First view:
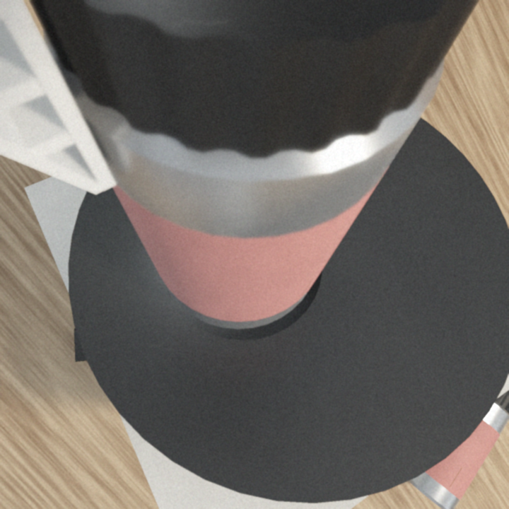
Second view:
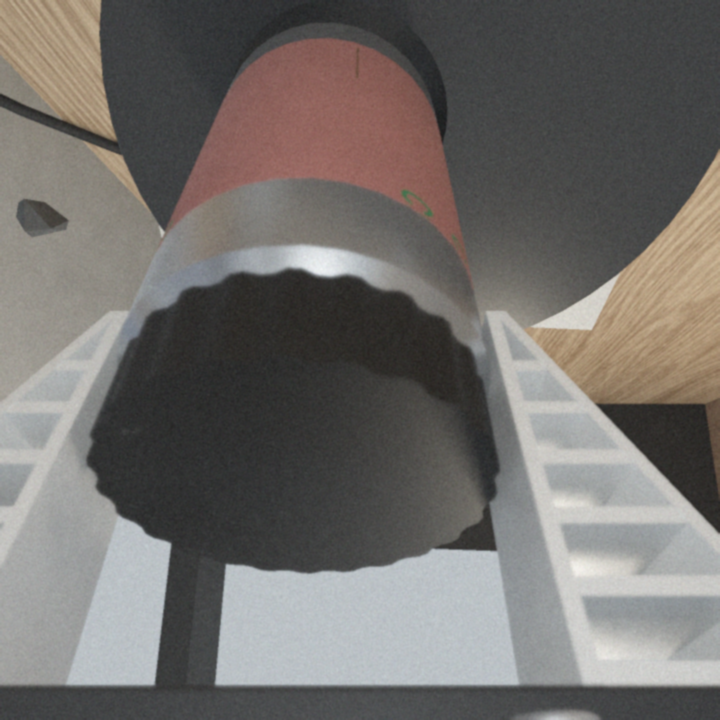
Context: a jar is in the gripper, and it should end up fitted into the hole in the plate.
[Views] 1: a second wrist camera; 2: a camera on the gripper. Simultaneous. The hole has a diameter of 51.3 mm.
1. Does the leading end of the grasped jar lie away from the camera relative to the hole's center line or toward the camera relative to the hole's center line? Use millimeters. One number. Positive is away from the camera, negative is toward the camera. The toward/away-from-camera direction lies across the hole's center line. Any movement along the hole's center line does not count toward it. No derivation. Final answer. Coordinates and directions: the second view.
0
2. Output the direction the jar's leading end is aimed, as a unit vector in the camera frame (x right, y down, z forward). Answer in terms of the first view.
[-0.06, 0.38, 0.92]
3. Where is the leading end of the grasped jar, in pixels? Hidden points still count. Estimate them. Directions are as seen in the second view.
(331, 137)
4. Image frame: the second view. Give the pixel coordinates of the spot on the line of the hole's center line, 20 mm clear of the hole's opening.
(336, 163)
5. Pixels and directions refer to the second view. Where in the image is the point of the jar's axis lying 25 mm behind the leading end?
(325, 194)
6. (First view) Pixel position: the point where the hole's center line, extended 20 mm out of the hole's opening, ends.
(245, 233)
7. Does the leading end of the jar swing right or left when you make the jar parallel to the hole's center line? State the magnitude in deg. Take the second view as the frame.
0 degrees
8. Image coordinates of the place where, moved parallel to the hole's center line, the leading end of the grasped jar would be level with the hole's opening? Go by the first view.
(238, 261)
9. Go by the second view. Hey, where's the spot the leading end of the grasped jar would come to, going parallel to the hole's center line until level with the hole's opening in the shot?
(332, 122)
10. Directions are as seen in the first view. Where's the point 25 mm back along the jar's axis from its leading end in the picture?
(240, 212)
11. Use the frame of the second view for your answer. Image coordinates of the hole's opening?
(339, 123)
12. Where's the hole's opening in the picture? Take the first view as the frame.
(243, 259)
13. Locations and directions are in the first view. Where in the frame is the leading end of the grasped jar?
(239, 251)
